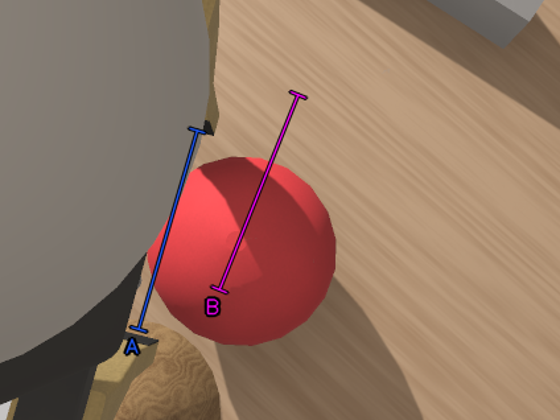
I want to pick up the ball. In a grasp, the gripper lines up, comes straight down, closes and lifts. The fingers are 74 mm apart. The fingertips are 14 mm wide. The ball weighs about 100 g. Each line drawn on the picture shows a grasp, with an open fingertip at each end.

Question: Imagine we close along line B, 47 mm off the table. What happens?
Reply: A finger hits the ball on the way in.
